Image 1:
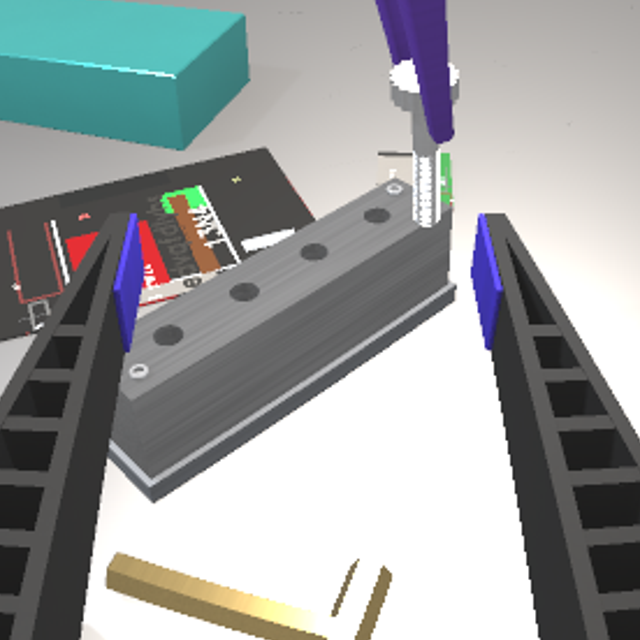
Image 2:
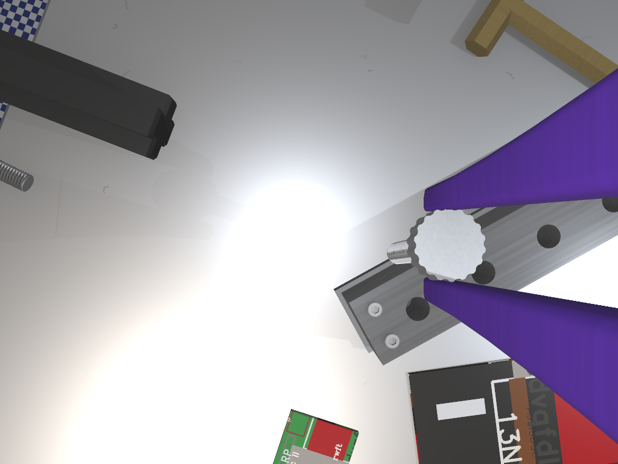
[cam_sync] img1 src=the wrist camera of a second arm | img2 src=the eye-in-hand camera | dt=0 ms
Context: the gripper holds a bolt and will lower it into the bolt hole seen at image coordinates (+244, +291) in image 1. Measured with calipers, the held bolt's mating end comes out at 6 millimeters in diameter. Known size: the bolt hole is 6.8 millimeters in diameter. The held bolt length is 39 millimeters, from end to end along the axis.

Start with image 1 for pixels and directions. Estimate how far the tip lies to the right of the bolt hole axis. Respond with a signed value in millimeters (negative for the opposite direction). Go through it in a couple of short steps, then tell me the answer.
Tip at (426, 219), bolt hole at (244, 291)
Gap along the axis ≈ 8.1 mm
Pushed straight in, it lands at (425, 247)
Its miss has a component of 183.2 px right
Scale that way ≈ 4.33 px/mm
Offset = 183.2 / 4.33 = 42.3 mm
Answer: 42.3

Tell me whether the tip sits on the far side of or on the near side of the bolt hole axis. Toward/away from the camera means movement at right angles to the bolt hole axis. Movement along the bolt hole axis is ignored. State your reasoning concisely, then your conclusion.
Image 1: tip at (426, 219), bolt hole at (244, 291)
Image 2: tip at (397, 253), bolt hole at (548, 236)
Let g be the gap along the axis, d the offset away from image 1's camera, and s the offset to the right in image 1
s ≈ 42.3 mm
In image 1 it looks 12.2 mm out along the axis: 0.78 g + 0.62 d - 0.08 s = 12.2
In image 2 it looks 5.1 mm across the axis (down is positive): 0.98 d - 0.22 s = 5.1
Solving: g = 8.3 mm, d = 14.7 mm
Answer: Far side

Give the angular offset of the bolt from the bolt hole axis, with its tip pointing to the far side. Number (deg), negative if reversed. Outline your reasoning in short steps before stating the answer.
If it were straight, the bolt would be seen about 55° from end-on
It's seen about 49° from end-on
Its back end leans 55 - 49 = 6° to the near side, so its tip points to the far side
Answer: 6

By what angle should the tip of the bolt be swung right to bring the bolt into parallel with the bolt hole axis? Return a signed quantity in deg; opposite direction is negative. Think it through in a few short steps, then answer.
Tip at (426, 219)
20 mm back along its center line: (425, 150)
If it were straight, that would be at (429, 145)
The difference has a component of 4.5 px left
At about 4.5 px/mm, that's 4.5 / 4.5 = 1.0 mm
Its back end leans asin(1.0 / 20) = 3° that way, so its tip points right
Answer: -3

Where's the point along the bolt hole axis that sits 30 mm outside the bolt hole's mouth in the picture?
(232, 179)

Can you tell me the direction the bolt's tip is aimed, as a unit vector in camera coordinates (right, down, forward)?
[0.07, 0.78, 0.63]

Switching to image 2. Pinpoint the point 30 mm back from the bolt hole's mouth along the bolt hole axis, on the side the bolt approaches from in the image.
(610, 237)

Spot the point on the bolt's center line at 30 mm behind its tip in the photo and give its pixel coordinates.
(434, 247)

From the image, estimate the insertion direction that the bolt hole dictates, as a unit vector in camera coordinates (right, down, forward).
[-0.03, -0.01, 1.00]

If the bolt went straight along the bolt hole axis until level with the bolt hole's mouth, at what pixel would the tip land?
(391, 252)

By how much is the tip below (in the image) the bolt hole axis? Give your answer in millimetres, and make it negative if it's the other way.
7.4

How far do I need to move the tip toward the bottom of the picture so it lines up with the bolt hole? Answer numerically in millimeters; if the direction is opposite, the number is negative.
-7.4
